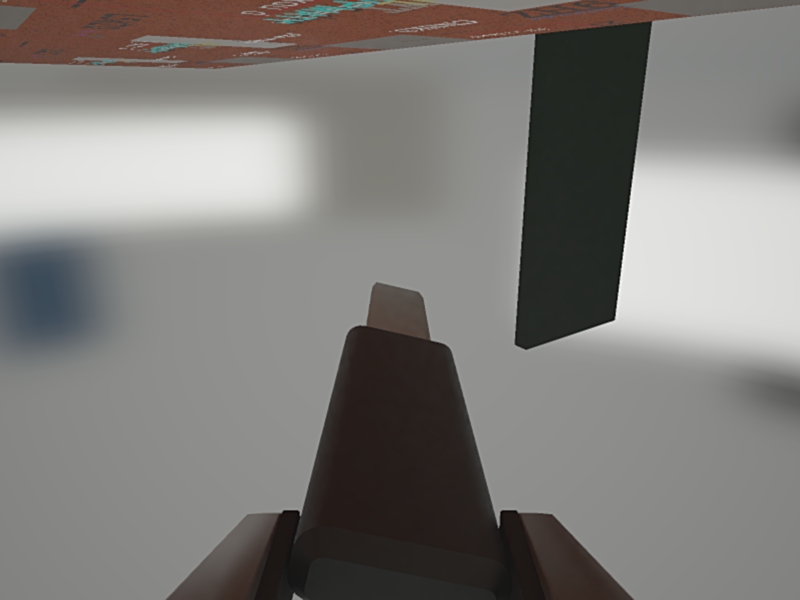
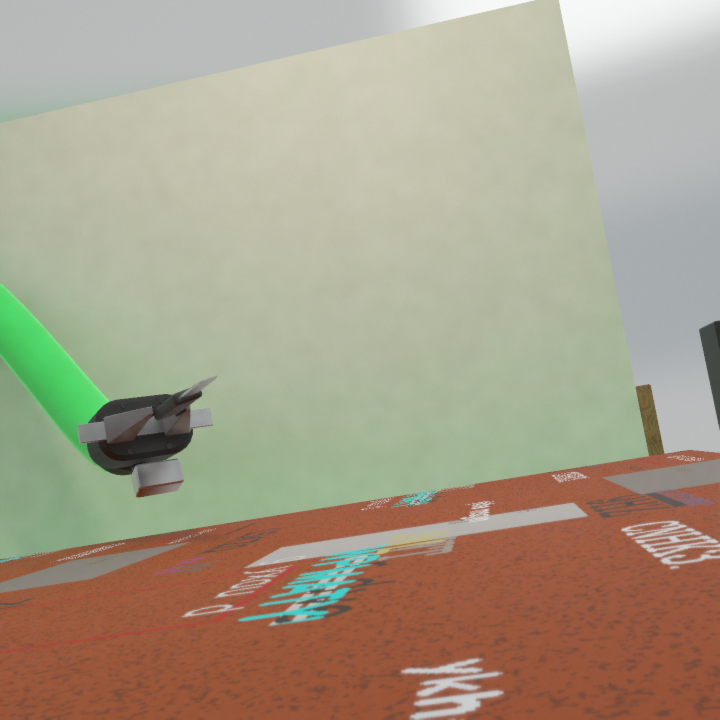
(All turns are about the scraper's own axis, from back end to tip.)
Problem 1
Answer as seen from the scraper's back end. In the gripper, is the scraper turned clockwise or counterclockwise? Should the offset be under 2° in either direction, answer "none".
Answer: clockwise
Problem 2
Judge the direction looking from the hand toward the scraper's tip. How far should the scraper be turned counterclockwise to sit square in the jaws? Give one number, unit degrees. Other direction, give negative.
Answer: 13
